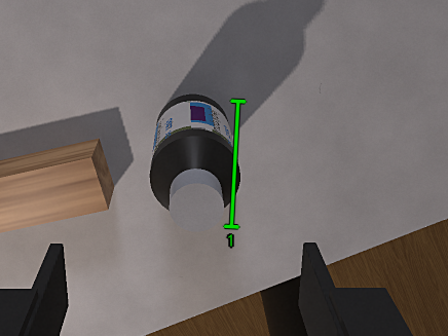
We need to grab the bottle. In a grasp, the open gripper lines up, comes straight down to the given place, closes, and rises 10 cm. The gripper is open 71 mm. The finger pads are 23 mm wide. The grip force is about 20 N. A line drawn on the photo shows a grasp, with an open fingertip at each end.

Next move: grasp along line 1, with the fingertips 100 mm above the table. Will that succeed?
No
